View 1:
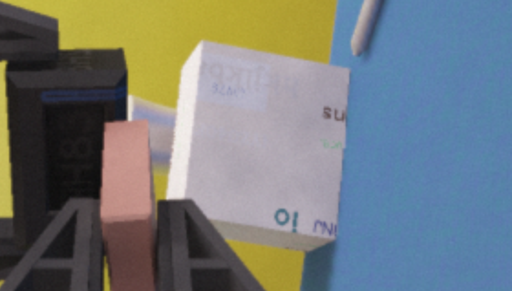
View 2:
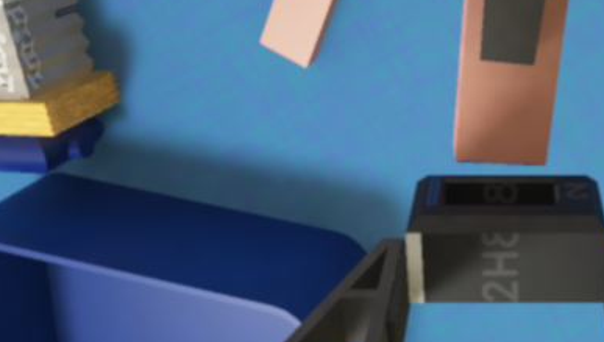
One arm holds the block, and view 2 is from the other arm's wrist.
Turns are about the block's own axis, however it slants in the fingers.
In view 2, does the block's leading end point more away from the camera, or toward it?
Away
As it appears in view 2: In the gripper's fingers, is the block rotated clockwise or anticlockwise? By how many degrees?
Anticlockwise, 6°
